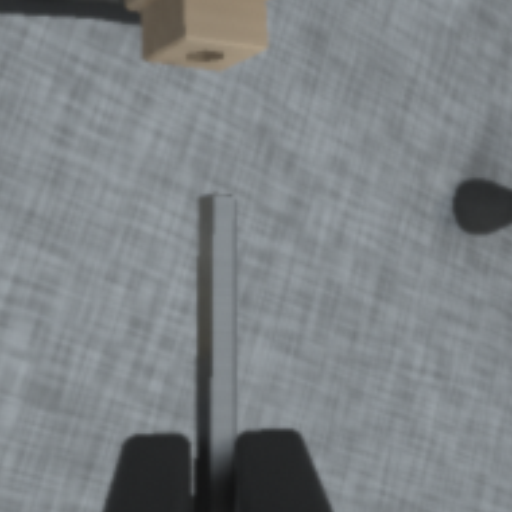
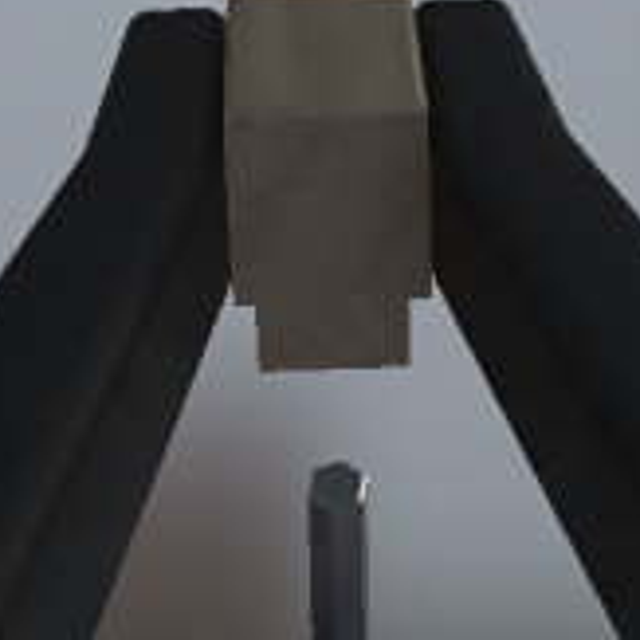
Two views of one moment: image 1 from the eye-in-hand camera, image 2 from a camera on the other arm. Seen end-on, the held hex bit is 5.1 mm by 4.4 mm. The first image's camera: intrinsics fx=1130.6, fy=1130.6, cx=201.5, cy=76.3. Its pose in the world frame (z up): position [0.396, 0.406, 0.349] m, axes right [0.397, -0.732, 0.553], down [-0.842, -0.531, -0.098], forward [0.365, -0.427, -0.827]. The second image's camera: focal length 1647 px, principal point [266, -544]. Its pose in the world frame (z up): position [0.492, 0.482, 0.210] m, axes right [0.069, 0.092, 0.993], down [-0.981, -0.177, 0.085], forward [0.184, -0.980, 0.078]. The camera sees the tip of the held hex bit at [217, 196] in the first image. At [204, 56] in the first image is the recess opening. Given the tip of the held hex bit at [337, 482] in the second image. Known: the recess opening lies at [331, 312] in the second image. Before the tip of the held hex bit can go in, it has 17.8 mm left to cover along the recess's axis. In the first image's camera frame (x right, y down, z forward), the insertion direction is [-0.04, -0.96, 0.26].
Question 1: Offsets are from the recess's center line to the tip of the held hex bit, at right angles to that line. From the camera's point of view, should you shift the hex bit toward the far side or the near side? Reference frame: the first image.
The near side
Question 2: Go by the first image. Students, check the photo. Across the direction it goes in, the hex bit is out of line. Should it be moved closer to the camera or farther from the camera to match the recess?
Closer
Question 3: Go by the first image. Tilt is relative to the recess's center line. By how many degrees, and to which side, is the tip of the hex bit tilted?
3° to the right
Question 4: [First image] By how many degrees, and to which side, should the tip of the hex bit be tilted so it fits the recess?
3° to the left
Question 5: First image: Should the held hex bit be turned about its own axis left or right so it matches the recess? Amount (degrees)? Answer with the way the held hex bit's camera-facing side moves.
12° right
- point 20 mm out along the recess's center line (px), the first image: [210, 213]
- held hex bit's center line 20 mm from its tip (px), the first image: [216, 363]
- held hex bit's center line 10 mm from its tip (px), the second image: [339, 584]
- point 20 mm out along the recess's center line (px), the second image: [339, 517]
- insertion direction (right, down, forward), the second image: [-0.04, -0.96, -0.26]
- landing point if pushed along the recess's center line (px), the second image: [330, 300]
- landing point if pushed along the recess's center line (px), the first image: [212, 57]
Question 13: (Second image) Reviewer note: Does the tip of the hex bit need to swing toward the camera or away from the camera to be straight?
The tip needs to swing 3° toward the camera.
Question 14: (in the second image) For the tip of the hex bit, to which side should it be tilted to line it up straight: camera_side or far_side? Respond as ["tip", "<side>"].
["tip", "camera_side"]
